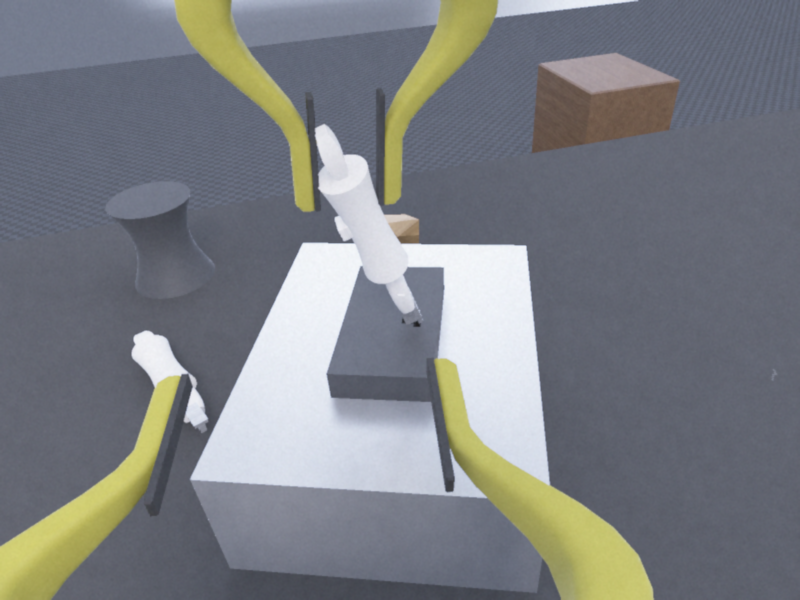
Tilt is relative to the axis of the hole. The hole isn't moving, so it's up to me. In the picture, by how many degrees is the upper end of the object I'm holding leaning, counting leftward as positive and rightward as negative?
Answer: 15.3°

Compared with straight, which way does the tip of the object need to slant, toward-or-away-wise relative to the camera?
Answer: Toward the camera

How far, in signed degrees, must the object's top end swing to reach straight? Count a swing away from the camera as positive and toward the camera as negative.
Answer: +11.0°

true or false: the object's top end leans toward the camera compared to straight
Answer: true

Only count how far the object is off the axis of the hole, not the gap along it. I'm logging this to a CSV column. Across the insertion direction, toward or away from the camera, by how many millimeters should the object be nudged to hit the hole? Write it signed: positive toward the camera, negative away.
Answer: -1.8

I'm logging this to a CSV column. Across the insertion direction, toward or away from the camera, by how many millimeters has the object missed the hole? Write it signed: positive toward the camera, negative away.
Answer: 1.8

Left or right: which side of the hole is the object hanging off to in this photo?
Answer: right

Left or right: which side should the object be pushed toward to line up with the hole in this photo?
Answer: left

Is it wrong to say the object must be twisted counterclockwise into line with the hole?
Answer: Yes
